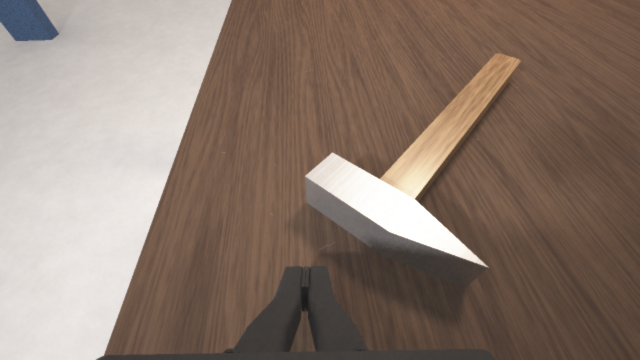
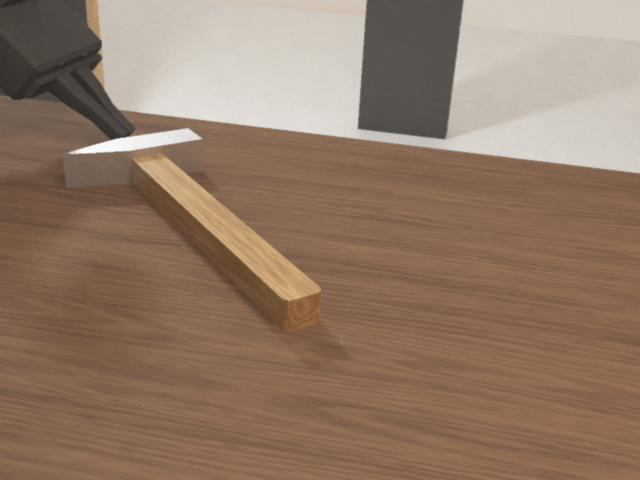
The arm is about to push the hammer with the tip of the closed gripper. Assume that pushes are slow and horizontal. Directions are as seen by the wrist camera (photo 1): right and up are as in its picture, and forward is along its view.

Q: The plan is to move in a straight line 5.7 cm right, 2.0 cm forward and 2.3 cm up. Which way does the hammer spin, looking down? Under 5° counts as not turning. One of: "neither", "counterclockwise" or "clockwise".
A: counterclockwise

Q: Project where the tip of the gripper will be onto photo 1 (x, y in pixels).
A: (404, 228)

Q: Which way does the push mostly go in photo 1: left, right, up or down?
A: right

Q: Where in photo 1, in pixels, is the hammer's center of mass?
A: (387, 196)

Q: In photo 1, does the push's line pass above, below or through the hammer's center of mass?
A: Below it
